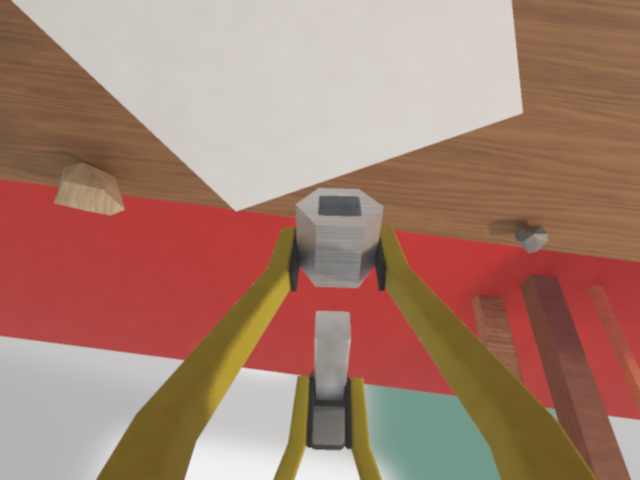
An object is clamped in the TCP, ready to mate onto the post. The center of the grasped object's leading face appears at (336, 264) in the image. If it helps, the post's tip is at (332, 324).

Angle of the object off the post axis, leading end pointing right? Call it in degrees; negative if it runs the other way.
0
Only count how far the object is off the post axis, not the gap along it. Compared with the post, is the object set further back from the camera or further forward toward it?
Further back
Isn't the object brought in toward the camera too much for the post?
No
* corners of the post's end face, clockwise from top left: (316, 310), (349, 311), (351, 339), (314, 338)
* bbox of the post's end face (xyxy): [314, 310, 351, 339]
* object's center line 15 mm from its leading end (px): (338, 228)
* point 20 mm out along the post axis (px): (335, 283)
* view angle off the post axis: 41°
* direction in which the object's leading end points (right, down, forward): [-0.01, 0.82, 0.57]
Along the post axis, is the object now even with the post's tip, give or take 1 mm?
no
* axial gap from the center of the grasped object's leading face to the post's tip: 21 mm
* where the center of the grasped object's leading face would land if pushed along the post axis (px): (334, 305)
